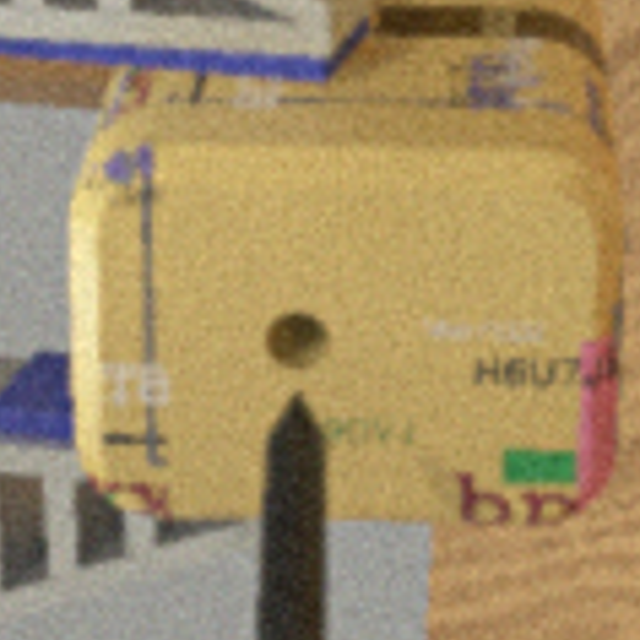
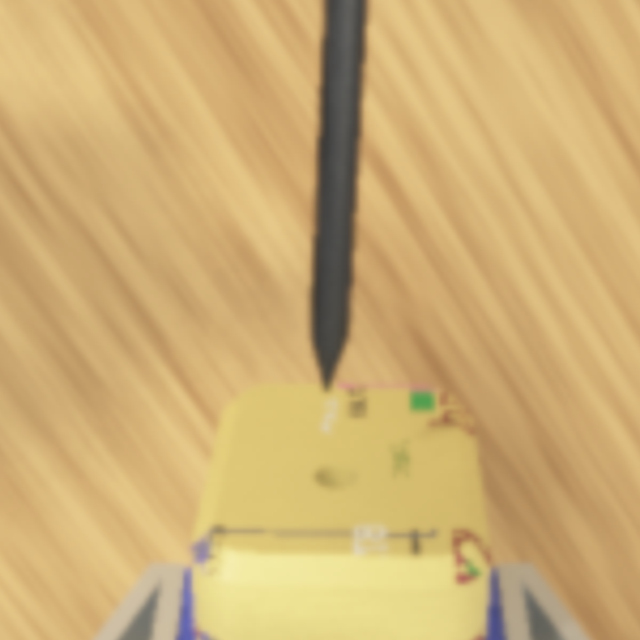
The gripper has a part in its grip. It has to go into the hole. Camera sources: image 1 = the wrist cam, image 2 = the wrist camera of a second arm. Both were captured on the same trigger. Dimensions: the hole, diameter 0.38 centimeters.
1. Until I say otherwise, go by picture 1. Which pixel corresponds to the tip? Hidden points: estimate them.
(297, 395)
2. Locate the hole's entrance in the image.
(297, 341)
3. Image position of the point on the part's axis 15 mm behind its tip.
(293, 554)
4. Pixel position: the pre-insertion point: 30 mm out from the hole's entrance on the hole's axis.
(255, 639)
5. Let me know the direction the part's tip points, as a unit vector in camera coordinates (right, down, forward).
[-0.03, -0.34, 0.94]
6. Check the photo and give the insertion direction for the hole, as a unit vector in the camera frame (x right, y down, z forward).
[0.02, -0.30, 0.95]
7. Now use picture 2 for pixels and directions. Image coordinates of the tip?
(326, 391)
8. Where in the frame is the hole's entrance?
(335, 476)
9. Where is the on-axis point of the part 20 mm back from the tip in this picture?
(338, 154)
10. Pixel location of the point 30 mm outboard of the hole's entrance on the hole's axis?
(337, 133)
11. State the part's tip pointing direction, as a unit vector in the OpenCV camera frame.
[-0.05, 0.92, 0.39]
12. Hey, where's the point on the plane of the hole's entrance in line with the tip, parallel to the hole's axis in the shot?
(326, 473)
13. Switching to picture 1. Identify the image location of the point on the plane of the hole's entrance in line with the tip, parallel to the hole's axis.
(306, 328)
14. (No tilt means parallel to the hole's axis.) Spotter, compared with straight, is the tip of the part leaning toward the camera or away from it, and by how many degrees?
Toward the camera, 2°
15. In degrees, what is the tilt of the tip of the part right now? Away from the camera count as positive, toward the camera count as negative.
-2°
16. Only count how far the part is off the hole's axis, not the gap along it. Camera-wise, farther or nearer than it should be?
Nearer
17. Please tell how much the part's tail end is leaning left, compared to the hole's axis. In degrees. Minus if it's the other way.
-3
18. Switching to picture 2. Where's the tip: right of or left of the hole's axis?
left
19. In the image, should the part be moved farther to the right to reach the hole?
Yes
